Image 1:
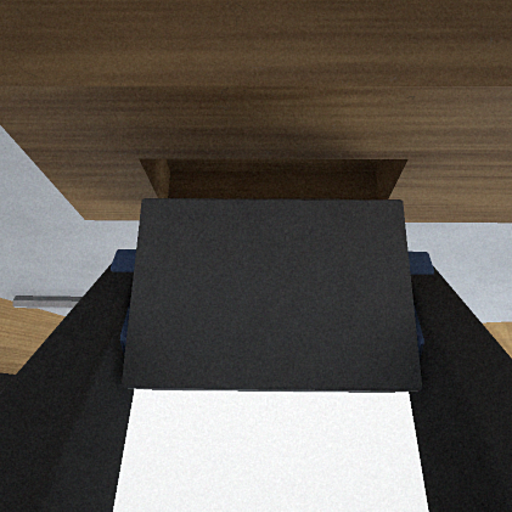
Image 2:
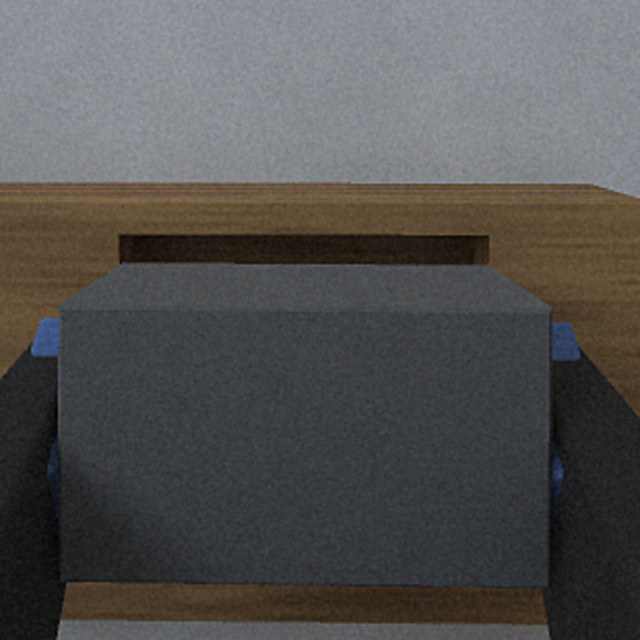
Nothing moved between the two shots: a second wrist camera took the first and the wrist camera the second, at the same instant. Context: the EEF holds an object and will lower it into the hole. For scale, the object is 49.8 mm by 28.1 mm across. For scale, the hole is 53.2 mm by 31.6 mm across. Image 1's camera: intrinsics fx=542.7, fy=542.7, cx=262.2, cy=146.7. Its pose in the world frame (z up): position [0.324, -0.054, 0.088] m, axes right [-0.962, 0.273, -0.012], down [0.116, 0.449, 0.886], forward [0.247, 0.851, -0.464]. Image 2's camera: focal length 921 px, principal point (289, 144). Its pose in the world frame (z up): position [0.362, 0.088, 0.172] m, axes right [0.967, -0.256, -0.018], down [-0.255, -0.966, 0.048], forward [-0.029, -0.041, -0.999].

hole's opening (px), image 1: (272, 190)
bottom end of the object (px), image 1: (271, 220)
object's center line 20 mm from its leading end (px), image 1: (271, 316)
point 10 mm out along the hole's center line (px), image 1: (272, 233)
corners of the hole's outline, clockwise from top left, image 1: (138, 158), (408, 159), (380, 215), (166, 214)
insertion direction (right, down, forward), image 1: [0.01, -0.89, 0.46]
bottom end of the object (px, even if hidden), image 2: (304, 366)
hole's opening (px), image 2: (303, 343)
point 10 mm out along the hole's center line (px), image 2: (303, 362)
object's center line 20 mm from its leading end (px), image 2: (303, 408)
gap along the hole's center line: 7.5 mm
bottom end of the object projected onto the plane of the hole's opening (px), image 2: (304, 351)
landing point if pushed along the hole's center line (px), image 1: (271, 188)

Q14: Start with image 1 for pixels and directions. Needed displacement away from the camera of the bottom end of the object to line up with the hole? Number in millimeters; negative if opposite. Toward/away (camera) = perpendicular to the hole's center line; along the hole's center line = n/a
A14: +1.3

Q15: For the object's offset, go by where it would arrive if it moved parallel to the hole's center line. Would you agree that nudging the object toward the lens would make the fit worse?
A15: Yes

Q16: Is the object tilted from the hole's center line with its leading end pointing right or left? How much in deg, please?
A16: 0°

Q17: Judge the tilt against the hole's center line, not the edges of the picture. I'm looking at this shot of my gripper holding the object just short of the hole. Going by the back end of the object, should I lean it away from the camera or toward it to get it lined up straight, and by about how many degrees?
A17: Toward the camera, 3°

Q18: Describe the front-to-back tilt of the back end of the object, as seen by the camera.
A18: Leaning away from the camera
